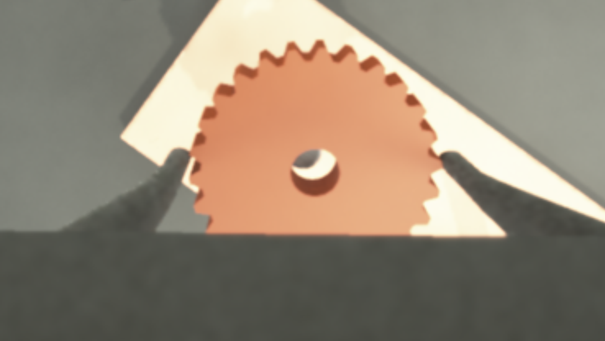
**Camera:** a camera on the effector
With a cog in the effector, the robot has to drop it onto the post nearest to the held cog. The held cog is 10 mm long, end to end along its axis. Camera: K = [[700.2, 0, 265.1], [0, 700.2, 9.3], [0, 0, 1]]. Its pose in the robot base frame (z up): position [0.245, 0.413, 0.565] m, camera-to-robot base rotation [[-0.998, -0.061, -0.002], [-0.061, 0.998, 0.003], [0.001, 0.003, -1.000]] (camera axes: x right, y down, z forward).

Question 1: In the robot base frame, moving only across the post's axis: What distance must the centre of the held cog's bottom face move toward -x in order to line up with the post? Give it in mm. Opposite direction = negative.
-1.8

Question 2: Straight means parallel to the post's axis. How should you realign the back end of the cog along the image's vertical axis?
Tilt it up

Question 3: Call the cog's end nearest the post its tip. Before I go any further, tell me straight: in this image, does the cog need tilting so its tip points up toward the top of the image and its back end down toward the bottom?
No

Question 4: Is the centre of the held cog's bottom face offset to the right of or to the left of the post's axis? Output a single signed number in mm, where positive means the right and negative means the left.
1.8

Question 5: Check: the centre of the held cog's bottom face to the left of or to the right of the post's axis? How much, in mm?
right, 1.8 mm

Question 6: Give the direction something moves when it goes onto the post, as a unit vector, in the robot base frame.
[0.00, 0.00, -1.00]

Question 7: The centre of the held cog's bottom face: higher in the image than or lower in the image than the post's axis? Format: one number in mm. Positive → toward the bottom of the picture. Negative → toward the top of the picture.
0.2

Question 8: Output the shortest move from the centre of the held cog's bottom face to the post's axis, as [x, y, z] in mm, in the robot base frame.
[1.8, -0.1, 0.0]
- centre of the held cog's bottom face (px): [312, 156]
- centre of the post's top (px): [303, 151]
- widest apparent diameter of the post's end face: 31 px
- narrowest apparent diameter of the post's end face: 31 px
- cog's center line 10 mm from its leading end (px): [315, 172]
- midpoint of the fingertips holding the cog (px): [314, 157]
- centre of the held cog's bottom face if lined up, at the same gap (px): [304, 155]
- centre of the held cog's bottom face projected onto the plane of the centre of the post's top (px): [311, 152]
